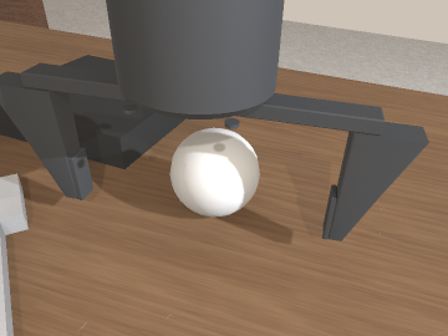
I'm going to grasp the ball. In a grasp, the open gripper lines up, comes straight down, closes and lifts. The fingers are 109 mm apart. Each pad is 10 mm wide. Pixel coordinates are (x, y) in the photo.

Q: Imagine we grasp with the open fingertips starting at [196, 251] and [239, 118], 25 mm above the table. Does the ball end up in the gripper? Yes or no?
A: Yes
